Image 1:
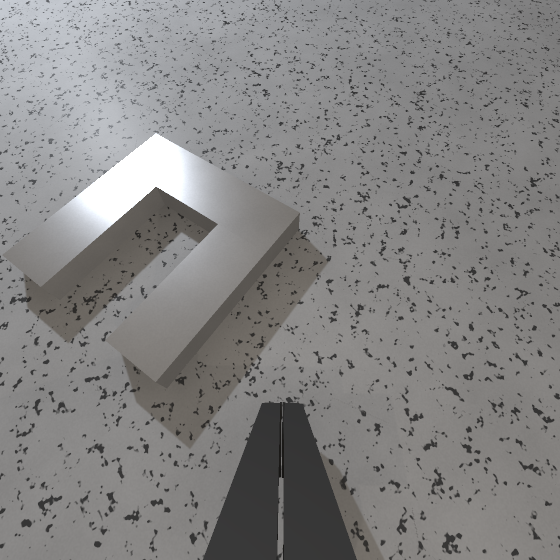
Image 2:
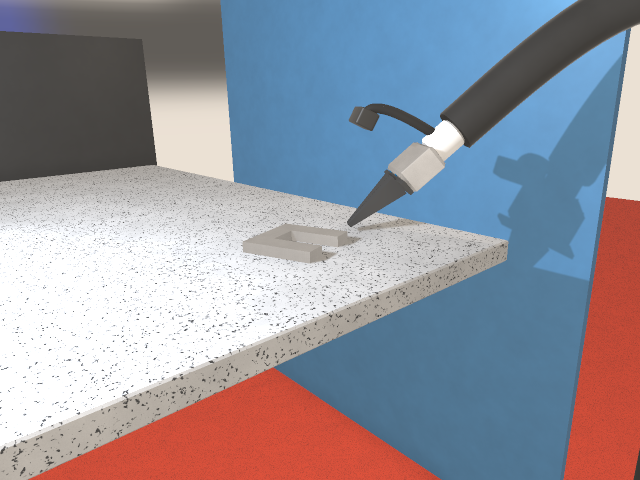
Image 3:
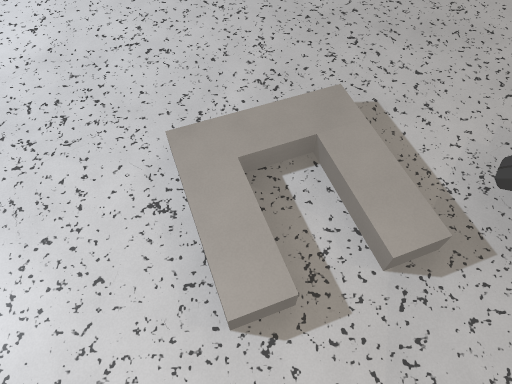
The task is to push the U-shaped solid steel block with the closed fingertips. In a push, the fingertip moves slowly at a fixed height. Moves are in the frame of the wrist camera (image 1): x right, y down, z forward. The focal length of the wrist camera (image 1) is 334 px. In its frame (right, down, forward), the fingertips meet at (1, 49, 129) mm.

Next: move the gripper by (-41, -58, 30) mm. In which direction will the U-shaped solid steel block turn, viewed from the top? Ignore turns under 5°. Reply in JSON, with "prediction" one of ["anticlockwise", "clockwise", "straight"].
{"prediction": "straight"}

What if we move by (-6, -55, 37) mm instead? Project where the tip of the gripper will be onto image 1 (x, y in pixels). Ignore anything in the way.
(270, 267)
